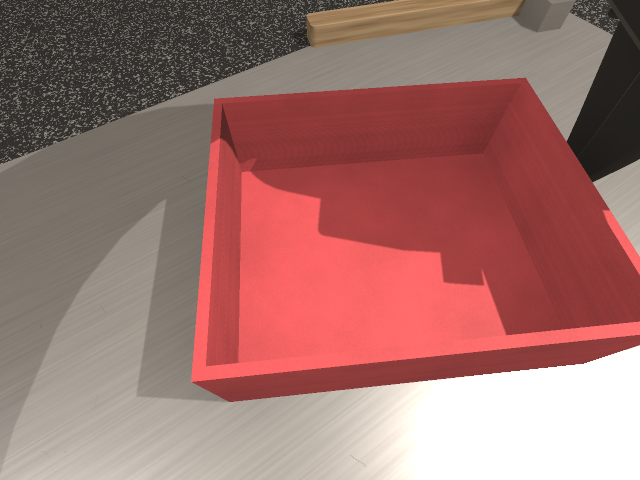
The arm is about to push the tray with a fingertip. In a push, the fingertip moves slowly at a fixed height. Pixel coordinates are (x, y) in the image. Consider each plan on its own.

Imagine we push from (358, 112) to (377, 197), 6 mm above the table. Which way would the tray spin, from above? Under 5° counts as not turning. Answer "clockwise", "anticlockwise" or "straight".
straight

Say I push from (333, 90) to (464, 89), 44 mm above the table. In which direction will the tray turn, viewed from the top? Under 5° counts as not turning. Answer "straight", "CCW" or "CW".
straight

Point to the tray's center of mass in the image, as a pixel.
(388, 234)

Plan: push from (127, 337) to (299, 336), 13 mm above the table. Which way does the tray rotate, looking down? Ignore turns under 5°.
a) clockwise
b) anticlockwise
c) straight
b

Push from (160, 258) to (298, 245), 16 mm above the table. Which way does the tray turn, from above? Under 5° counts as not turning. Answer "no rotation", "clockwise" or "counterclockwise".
no rotation
